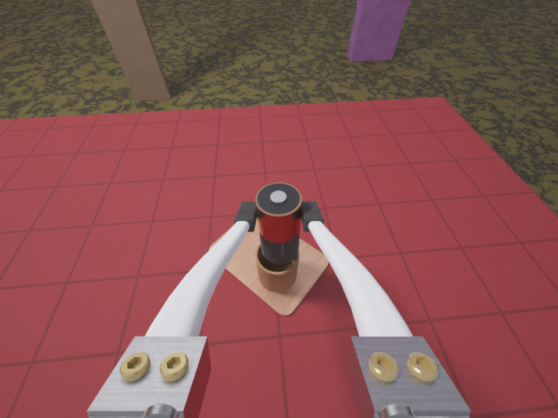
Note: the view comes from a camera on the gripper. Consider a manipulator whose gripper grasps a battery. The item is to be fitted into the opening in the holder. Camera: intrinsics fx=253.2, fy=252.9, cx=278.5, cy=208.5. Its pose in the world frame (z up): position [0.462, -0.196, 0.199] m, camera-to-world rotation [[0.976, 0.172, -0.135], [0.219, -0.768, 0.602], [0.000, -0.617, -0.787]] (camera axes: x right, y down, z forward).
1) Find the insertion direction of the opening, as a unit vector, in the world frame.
[0.00, 0.00, -1.00]
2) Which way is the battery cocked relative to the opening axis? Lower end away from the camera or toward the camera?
Toward
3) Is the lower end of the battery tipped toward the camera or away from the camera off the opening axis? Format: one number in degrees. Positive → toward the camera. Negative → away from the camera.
4
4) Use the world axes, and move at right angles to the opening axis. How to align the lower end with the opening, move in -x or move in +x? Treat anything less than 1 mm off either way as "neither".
-x
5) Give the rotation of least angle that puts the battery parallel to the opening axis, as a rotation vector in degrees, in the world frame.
[3, 2, 0]
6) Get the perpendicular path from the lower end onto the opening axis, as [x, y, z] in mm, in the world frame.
[-1.7, -1.4, 0.0]
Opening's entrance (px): (277, 253)
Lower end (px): (280, 247)
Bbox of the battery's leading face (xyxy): [261, 232, 298, 264]
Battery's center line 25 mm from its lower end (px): (279, 225)
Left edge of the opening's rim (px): (257, 253)
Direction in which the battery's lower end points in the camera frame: [0.02, 0.66, 0.75]
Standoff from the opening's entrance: 6 mm
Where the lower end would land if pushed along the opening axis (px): (280, 252)
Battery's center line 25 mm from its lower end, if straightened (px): (280, 227)
